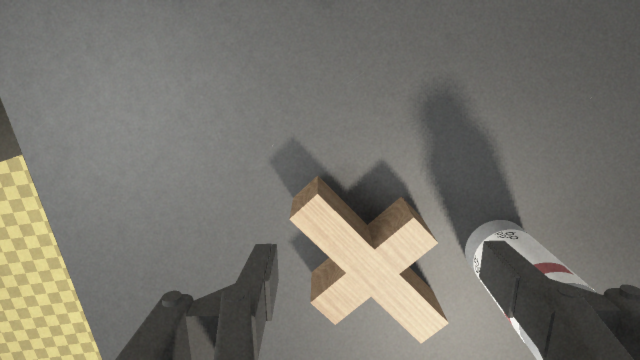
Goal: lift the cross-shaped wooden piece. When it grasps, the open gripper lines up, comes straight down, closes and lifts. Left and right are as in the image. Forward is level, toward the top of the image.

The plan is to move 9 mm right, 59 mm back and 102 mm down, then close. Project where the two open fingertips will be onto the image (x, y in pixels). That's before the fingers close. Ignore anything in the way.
[312, 264] and [419, 263]

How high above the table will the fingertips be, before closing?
21 mm

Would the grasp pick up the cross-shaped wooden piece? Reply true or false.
true

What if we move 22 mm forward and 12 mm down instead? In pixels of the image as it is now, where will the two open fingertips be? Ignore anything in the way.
[279, 185] and [475, 182]

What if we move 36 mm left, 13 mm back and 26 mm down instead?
[195, 259] and [360, 256]

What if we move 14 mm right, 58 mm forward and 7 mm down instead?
[321, 78] and [543, 75]

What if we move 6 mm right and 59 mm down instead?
[303, 199] and [445, 197]

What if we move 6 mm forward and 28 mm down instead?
[284, 211] and [454, 209]

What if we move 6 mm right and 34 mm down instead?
[300, 220] and [462, 217]

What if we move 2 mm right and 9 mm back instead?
[285, 286] and [484, 283]

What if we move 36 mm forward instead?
[274, 153] and [495, 150]
